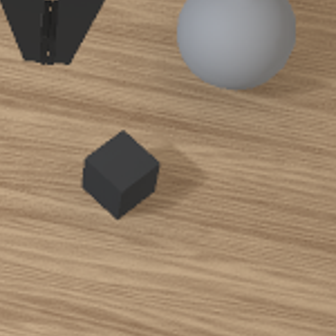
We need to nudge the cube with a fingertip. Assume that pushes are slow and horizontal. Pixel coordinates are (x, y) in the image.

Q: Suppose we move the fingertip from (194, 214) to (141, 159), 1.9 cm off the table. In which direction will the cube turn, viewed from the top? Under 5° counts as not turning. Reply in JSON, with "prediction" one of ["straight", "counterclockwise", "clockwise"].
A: {"prediction": "counterclockwise"}
